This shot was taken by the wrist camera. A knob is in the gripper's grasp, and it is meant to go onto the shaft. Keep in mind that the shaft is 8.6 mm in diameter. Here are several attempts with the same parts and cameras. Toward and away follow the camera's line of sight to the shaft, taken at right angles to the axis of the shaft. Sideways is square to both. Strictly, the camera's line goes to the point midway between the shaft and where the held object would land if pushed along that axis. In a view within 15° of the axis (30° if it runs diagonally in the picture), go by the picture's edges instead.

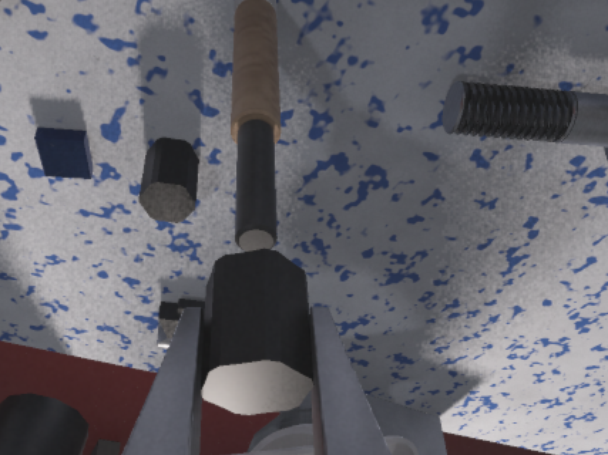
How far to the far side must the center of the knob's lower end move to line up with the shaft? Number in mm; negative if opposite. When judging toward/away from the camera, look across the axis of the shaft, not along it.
0

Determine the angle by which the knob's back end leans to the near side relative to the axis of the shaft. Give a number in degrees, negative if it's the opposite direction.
0.0

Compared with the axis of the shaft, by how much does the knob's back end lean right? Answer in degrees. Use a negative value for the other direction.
0.0
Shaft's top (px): (256,241)
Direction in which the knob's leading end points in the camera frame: [-0.02, -0.83, 0.56]

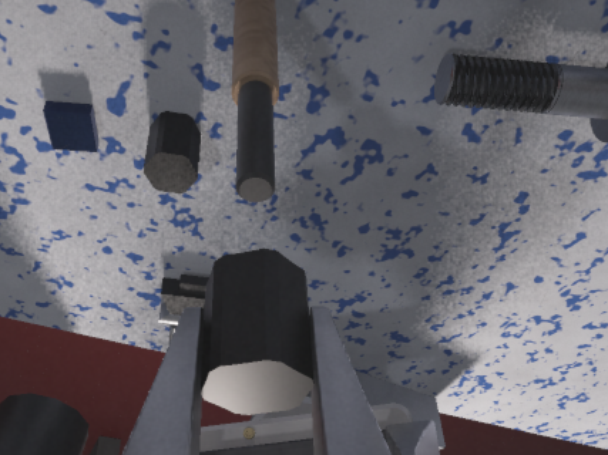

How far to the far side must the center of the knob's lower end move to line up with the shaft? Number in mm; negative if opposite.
0

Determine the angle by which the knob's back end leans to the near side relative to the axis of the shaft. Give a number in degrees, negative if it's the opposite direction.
0.0

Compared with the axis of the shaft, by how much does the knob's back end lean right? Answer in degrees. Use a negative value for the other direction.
+0.3
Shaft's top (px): (255,190)
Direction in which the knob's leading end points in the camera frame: [-0.02, -0.83, 0.55]

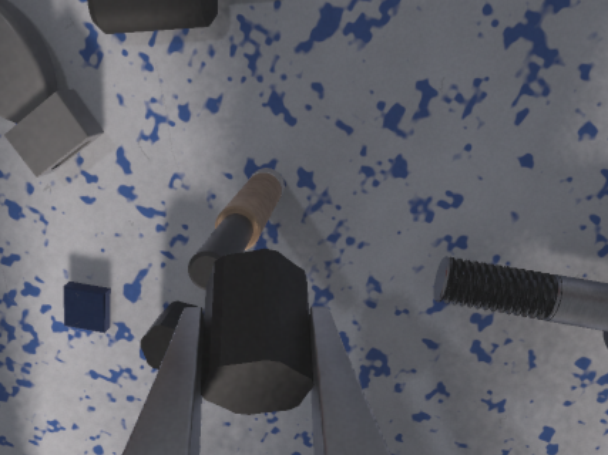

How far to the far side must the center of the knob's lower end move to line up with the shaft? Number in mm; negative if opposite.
+6

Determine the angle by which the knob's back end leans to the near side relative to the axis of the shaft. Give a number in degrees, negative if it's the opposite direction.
-24.8

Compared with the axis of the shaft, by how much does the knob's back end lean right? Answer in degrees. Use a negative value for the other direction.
+21.0
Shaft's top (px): (207,272)
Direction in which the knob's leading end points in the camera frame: [-0.02, -0.83, 0.56]

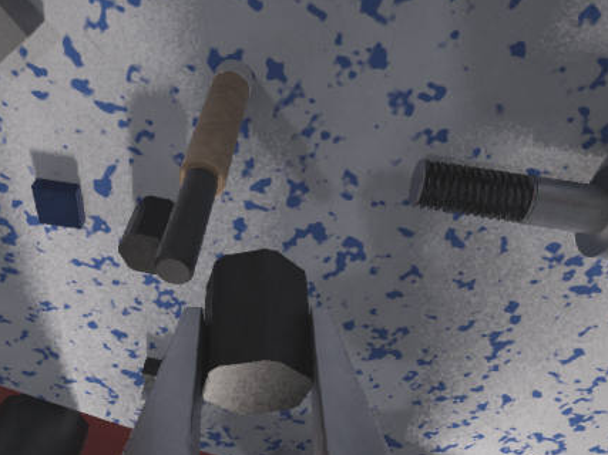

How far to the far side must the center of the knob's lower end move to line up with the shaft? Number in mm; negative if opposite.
+10

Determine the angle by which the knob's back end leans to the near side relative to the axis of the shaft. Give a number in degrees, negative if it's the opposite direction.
-7.1

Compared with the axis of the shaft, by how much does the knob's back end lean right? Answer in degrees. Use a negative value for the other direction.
+8.3
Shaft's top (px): (172,271)
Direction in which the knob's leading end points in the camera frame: [-0.02, -0.83, 0.56]

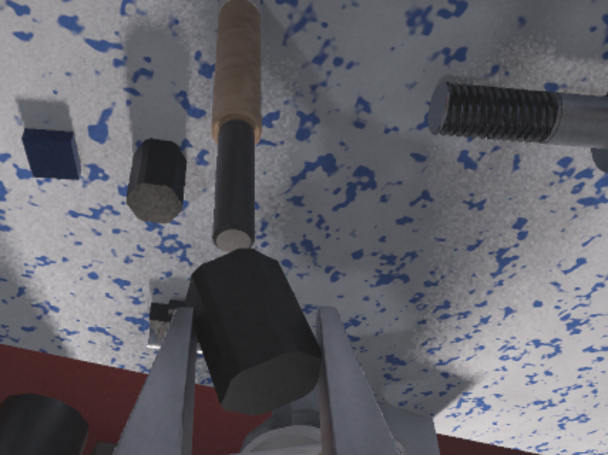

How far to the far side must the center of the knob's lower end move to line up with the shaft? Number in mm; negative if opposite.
0

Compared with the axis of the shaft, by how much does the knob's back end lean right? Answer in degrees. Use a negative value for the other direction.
+18.8
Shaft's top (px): (233,241)
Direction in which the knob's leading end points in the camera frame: [-0.34, -0.78, 0.52]

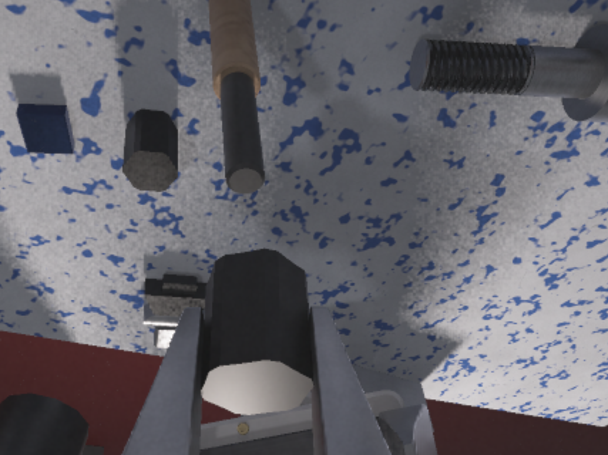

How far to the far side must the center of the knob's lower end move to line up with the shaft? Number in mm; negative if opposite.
-1

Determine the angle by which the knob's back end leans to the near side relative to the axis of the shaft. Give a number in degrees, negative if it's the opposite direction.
+0.4

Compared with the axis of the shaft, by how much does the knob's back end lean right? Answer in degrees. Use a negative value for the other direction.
-4.0
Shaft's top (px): (245,181)
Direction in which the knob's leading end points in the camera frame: [-0.02, -0.83, 0.56]

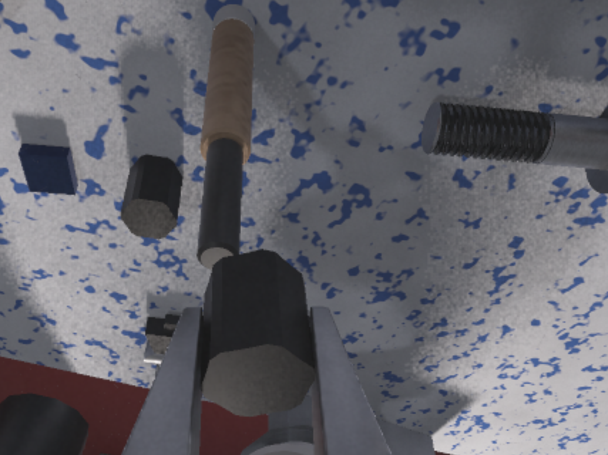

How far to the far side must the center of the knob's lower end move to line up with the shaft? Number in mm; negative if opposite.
+1

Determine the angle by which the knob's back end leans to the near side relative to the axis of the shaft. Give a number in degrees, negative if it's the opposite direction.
+7.8

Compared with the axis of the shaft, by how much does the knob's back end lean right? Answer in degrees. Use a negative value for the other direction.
+1.9
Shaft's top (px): (217,259)
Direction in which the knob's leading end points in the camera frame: [-0.04, -0.73, 0.68]

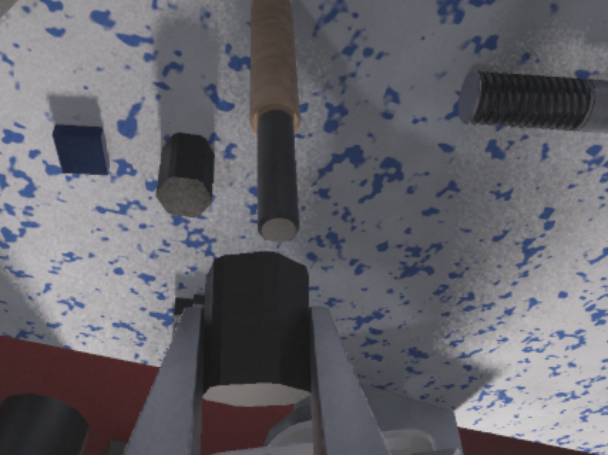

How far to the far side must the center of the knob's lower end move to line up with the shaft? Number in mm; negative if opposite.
+2

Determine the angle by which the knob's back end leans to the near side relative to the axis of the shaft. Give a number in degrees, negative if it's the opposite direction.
-15.7

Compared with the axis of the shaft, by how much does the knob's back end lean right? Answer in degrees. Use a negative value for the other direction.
-1.1
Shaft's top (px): (278,230)
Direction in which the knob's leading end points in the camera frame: [0.00, -0.95, 0.31]
